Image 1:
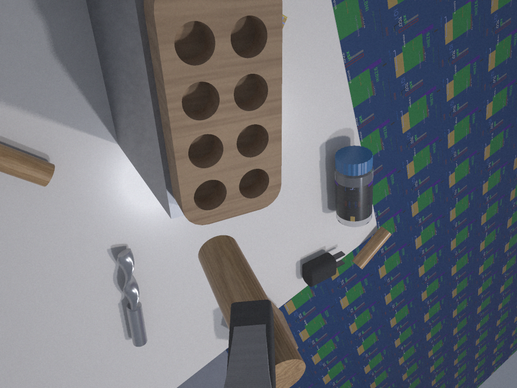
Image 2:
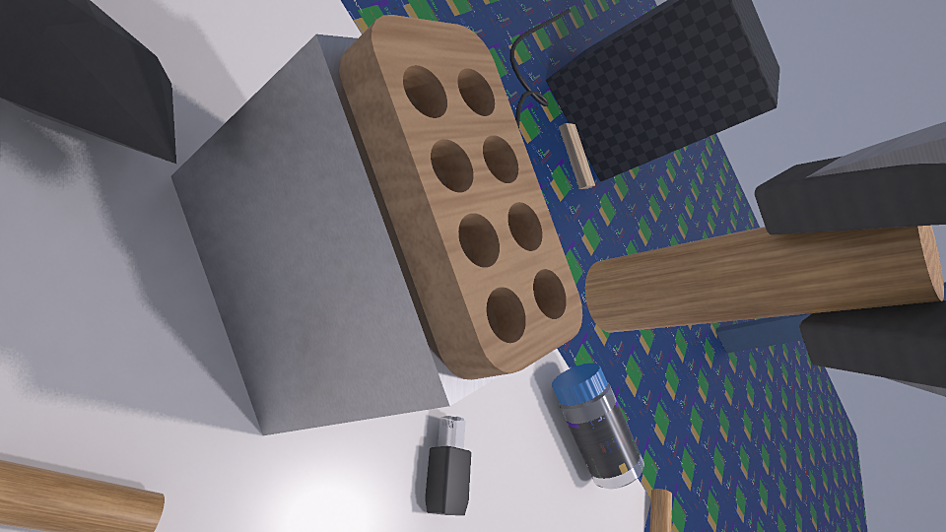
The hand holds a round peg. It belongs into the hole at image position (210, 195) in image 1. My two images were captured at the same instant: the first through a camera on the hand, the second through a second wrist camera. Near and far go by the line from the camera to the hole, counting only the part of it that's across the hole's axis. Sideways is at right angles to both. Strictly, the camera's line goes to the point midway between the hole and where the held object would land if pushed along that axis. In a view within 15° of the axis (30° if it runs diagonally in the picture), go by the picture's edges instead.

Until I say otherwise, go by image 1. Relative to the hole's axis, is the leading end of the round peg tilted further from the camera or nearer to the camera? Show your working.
If it were straight, the round peg would be seen about 42° from end-on
It's seen about 46° from end-on
Its back end leans 46 - 42 = 4° further from the camera, so its leading end points nearer to the camera
So: nearer
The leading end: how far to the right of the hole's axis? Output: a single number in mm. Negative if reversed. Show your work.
Leading end at (218, 251), hole at (210, 195)
Gap along the axis ≈ 37.0 mm
Pushed straight in, it lands at (187, 202)
Its miss has a component of 22.9 px to the left
Scale that way ≈ 2.32 px/mm
Offset = 22.9 / 2.32 = 9.9 mm
So: -9.9
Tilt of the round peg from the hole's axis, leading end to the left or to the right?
right
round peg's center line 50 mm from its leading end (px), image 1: (277, 371)
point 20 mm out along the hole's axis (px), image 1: (227, 218)
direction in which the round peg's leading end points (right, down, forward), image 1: [-0.39, -0.54, 0.74]
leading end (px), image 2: (606, 296)
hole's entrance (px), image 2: (506, 314)
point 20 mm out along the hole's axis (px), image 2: (566, 298)
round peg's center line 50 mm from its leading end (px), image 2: (912, 249)
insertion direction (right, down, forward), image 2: [-0.68, 0.26, 0.69]
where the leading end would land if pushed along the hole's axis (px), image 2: (482, 328)
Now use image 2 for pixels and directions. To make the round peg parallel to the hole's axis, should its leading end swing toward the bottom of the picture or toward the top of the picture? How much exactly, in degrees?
down, 5°
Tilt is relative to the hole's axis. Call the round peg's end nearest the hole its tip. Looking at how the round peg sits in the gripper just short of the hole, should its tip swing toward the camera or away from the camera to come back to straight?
Its tip should swing 2° toward the camera.
